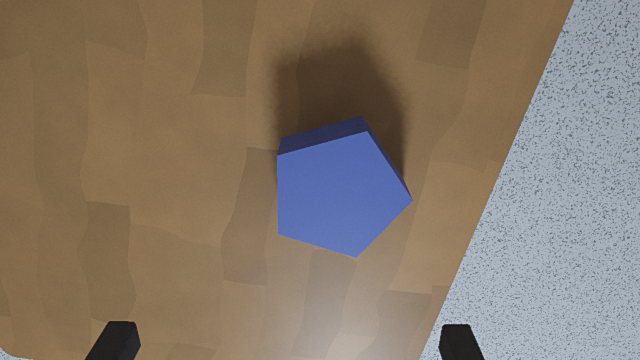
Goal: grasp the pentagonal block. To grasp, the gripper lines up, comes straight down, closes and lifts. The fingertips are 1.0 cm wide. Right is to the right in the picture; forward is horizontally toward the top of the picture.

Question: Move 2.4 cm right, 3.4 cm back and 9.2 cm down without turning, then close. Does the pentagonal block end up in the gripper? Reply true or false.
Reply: false

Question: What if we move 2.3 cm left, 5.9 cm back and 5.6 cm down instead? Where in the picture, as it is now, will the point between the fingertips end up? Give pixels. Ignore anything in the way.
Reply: [258, 336]

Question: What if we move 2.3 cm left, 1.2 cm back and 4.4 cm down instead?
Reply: [248, 282]
